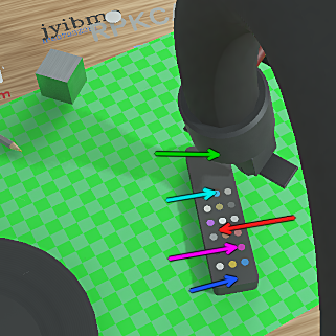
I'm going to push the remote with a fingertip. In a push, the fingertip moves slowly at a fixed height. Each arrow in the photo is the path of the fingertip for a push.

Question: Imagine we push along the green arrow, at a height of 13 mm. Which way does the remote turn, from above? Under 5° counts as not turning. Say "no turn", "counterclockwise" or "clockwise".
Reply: clockwise
